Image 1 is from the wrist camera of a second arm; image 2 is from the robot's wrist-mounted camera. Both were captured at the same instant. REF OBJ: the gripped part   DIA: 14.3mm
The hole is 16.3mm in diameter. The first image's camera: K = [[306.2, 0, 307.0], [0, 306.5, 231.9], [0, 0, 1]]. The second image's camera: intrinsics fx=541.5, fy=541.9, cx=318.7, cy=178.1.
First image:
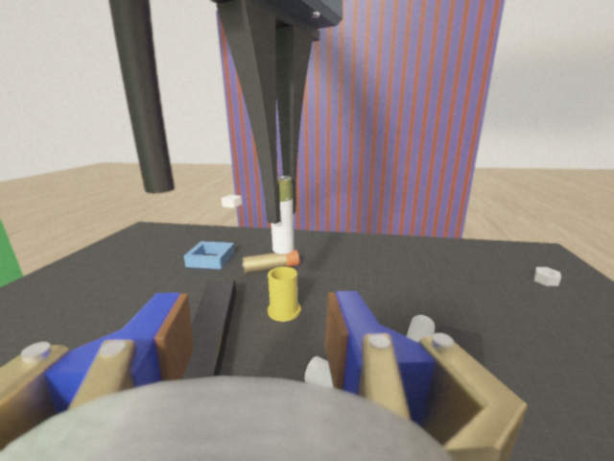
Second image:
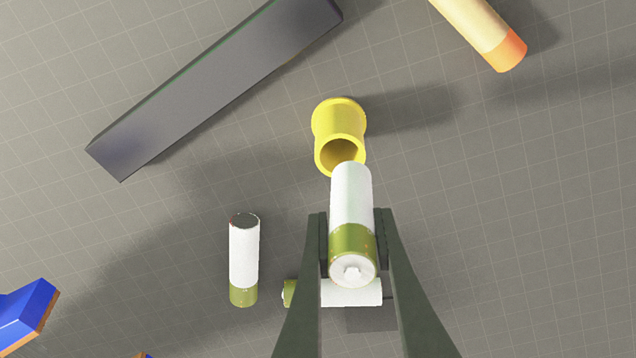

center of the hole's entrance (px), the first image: (282, 273)
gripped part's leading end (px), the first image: (283, 249)
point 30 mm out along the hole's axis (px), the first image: (280, 233)
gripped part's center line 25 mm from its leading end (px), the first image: (282, 215)
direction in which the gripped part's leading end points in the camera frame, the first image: [0.01, 0.92, 0.40]
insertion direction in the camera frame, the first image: [0.02, 0.93, 0.36]
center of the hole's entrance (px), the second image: (339, 156)
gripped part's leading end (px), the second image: (351, 177)
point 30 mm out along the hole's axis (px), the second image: (341, 199)
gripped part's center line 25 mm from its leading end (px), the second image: (351, 218)
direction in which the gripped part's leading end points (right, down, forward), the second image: [0.05, -0.54, 0.84]
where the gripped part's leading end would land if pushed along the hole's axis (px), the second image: (350, 154)
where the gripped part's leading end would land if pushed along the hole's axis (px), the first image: (284, 271)

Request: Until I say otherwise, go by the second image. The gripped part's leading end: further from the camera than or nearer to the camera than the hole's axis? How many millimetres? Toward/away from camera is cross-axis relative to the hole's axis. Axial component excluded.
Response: 0.6 mm nearer

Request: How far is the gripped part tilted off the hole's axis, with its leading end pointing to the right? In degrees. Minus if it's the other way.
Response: 2

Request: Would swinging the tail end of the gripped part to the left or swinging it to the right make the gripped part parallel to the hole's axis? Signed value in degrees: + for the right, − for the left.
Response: 2

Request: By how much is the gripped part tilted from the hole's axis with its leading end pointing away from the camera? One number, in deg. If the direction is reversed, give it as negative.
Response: -1

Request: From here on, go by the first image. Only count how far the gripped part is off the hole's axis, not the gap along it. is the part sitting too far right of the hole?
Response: yes
